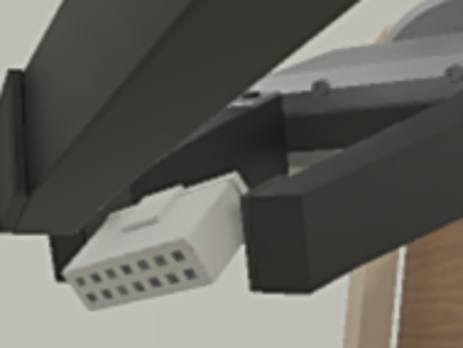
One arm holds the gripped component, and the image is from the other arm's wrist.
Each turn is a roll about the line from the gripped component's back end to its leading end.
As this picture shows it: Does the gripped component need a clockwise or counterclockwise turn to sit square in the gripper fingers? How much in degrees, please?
16 deg clockwise

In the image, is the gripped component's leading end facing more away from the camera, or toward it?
toward
